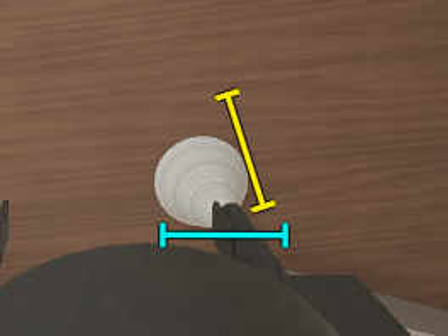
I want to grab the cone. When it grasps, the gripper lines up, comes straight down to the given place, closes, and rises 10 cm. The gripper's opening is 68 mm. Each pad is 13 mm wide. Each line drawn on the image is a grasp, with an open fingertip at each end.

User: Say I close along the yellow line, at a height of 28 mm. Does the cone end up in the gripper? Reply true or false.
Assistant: false
